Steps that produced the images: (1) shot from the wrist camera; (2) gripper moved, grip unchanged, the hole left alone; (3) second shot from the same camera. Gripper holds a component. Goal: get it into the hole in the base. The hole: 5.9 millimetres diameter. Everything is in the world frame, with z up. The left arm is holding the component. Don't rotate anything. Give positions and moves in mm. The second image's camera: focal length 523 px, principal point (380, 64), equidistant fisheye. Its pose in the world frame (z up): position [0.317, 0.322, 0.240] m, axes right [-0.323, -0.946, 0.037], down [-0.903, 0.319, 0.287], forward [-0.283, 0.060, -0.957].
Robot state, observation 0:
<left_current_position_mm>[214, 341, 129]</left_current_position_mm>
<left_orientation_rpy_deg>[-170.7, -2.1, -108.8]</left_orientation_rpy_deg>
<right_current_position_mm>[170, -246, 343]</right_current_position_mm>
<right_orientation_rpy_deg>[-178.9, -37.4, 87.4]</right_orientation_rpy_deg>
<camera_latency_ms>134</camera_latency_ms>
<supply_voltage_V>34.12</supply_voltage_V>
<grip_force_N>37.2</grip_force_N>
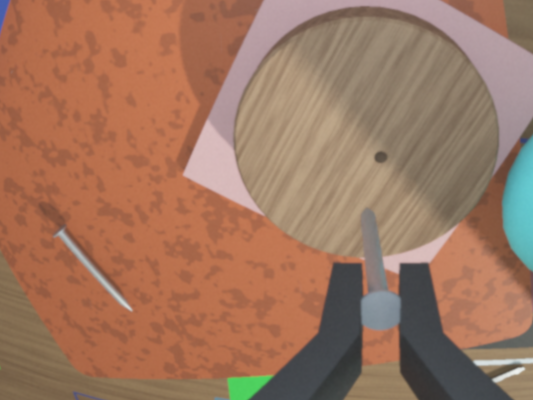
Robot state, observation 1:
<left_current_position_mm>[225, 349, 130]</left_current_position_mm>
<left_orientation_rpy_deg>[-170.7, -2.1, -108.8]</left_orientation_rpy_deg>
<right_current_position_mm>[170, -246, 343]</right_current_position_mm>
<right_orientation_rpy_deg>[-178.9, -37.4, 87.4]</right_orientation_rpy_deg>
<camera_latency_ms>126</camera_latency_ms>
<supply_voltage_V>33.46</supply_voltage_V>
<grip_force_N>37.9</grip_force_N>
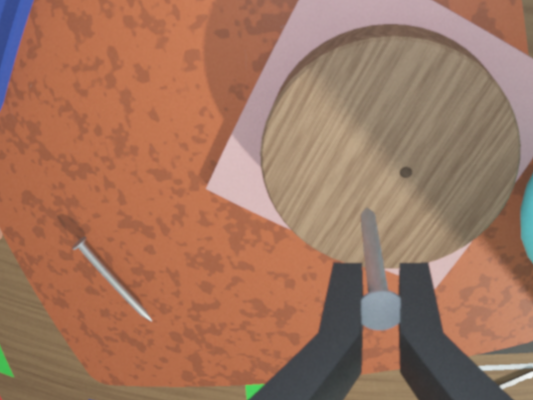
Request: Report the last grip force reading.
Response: 37.9 N
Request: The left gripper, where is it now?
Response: [225, 349, 130]
